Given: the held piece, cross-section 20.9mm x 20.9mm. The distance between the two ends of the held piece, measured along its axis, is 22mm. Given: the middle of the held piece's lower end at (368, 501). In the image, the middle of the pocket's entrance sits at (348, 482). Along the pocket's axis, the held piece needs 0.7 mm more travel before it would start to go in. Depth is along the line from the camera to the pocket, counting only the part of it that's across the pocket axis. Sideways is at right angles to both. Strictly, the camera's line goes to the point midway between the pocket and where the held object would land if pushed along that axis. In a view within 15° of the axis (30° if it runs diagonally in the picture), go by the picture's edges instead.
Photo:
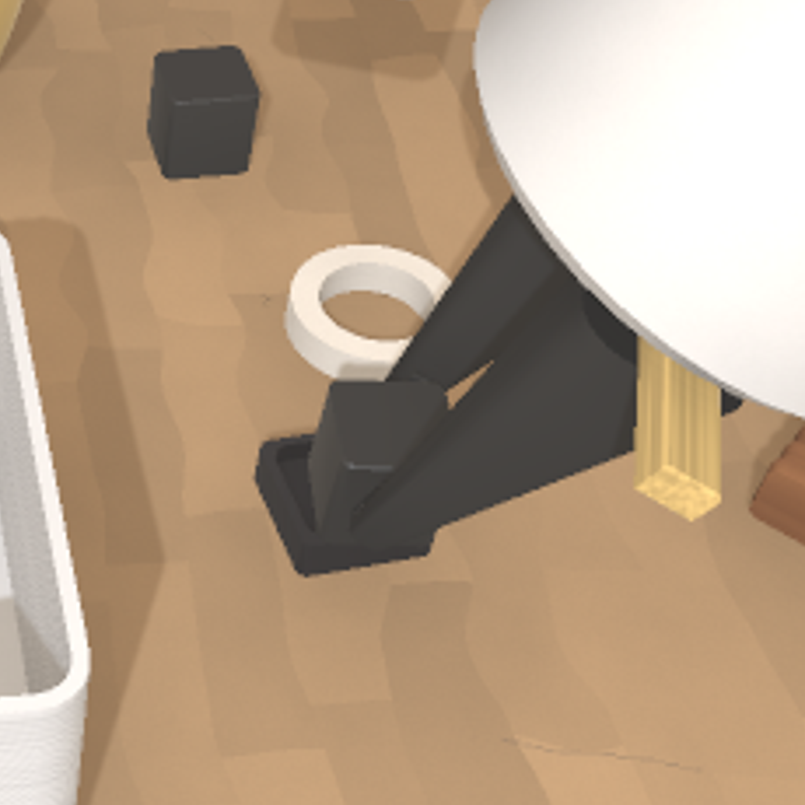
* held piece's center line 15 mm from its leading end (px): (385, 450)
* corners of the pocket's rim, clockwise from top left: (270, 447), (382, 429), (429, 518), (312, 538)
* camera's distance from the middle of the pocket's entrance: 32.1 cm
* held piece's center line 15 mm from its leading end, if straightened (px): (383, 447)
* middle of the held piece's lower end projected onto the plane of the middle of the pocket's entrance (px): (367, 504)
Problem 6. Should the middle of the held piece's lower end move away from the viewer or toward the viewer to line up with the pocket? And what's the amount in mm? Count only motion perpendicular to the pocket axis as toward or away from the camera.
4 mm away
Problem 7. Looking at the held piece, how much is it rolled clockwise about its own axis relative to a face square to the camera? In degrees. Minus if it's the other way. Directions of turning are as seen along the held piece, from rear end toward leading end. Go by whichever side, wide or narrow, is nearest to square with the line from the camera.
-22
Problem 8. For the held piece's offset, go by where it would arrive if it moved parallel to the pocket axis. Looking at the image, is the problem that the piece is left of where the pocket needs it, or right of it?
It's right of it.
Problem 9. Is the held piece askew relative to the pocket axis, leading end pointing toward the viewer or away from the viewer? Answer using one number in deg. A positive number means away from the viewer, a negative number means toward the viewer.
2
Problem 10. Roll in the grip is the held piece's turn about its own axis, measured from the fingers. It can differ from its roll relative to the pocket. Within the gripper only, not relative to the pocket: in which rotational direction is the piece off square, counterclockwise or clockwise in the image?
Counterclockwise
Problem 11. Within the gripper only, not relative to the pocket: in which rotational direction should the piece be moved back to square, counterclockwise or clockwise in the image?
Clockwise
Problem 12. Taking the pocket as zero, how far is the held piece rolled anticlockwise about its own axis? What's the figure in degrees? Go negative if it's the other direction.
-14
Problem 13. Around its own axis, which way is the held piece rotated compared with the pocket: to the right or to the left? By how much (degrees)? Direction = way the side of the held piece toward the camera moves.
14° left
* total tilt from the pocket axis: 3°
